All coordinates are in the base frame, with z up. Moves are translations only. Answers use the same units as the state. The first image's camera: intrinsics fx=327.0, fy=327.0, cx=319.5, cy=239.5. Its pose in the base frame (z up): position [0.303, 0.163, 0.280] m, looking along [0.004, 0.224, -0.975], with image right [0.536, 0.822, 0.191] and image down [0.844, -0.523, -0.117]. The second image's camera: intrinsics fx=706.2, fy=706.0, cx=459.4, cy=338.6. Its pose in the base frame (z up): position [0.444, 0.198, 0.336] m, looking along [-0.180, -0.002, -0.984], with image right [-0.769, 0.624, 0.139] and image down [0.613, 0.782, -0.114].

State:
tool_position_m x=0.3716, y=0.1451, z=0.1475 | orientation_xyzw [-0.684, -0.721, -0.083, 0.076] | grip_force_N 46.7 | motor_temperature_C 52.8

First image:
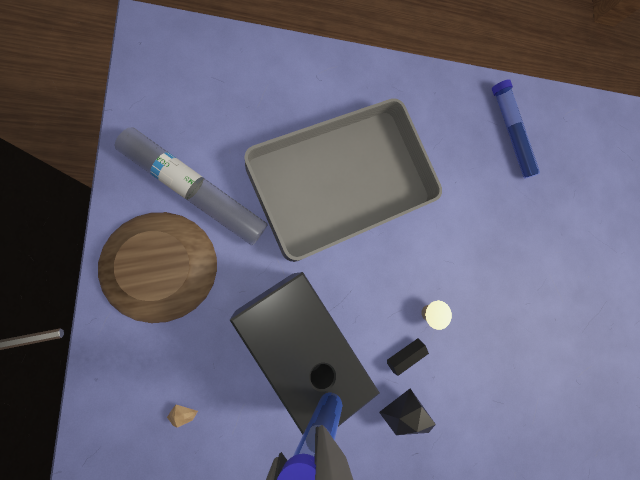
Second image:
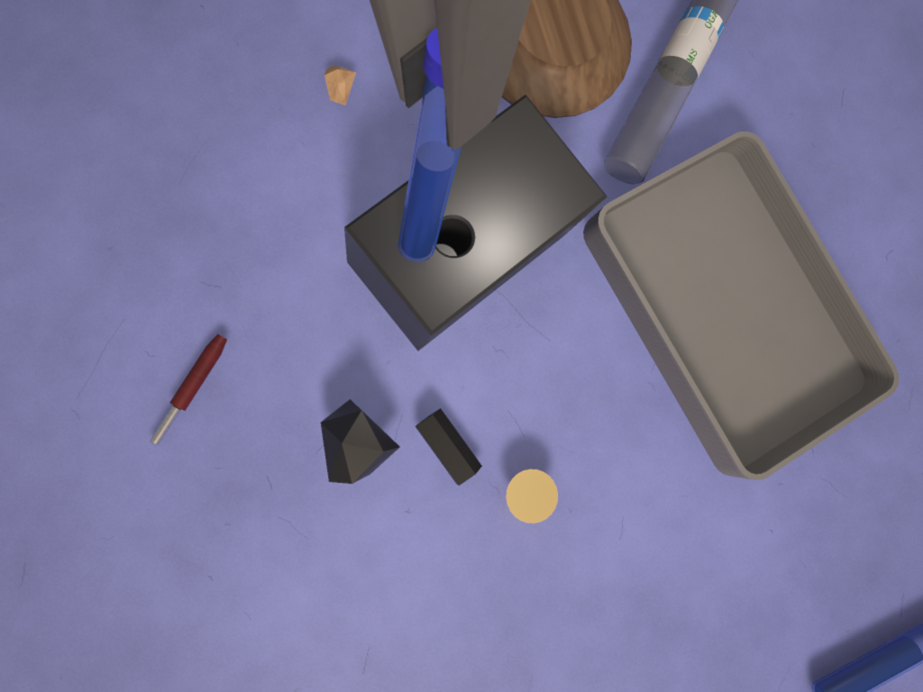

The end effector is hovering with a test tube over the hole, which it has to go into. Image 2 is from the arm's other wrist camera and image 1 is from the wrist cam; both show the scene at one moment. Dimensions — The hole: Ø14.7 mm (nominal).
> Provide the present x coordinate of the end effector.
0.3716
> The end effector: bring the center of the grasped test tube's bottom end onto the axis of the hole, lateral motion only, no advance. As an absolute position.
x=0.3569, y=0.1496, z=0.1475
